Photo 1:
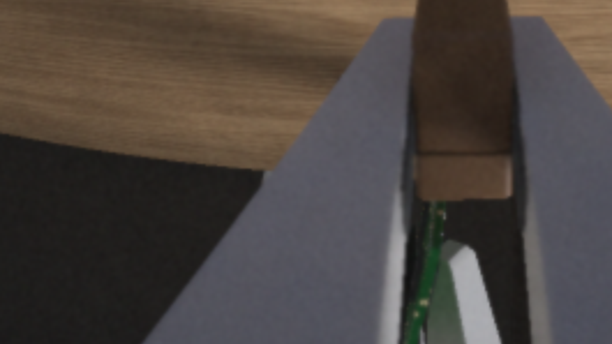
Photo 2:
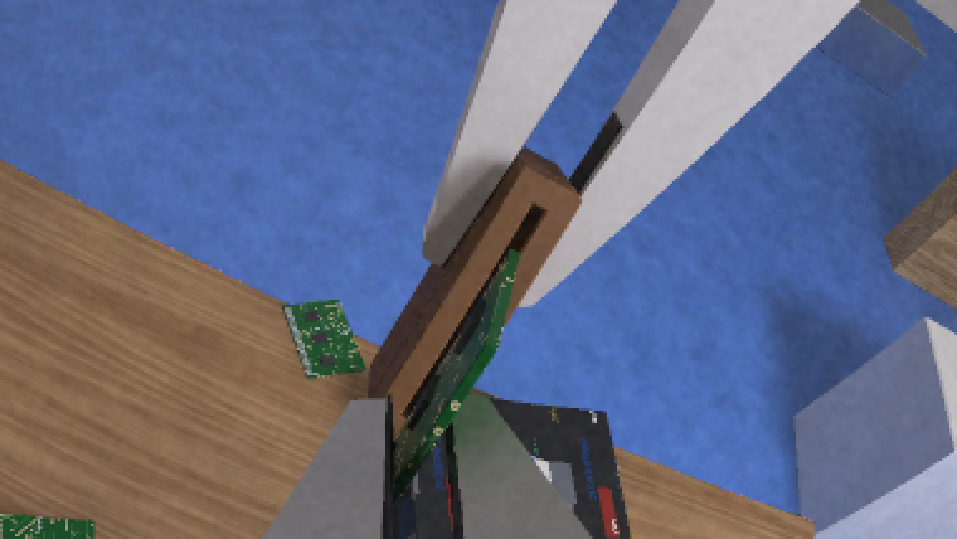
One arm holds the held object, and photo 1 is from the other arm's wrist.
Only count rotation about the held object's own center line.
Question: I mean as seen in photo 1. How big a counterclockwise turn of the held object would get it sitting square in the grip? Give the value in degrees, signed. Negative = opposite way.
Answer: -30
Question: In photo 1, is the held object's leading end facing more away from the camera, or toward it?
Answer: toward
